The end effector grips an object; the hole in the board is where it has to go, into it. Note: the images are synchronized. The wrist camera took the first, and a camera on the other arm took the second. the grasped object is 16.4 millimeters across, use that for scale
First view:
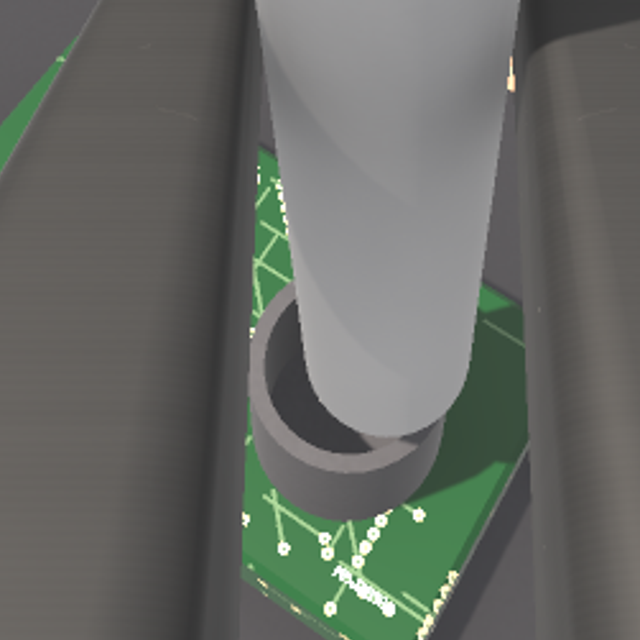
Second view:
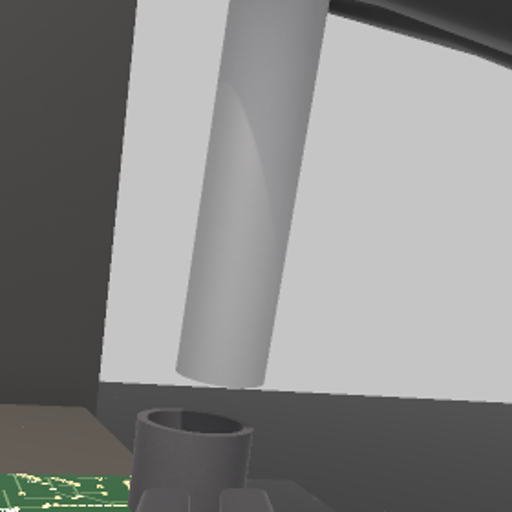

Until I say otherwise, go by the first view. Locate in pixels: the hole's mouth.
[350, 363]

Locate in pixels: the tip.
[387, 348]

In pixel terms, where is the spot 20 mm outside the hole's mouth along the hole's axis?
[353, 286]

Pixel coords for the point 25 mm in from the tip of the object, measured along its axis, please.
[387, 262]

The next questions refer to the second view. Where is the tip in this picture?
[219, 375]

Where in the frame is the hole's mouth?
[195, 421]

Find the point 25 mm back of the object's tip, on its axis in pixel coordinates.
[241, 239]

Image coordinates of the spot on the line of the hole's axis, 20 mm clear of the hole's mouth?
[208, 312]

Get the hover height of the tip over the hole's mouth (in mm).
9

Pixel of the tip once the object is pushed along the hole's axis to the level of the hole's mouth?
[214, 421]

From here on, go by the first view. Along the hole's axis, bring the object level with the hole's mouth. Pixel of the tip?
[384, 379]

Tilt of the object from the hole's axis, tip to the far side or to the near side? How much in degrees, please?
4.0° to the far side

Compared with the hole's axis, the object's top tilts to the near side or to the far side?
Near side

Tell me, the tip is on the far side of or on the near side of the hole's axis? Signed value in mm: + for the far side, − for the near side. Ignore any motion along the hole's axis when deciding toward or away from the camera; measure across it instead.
-1

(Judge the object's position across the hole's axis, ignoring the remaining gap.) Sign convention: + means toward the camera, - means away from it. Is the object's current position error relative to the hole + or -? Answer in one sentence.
The error is +.

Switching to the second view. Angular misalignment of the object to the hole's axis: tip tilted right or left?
Left

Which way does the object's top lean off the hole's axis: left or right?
Right
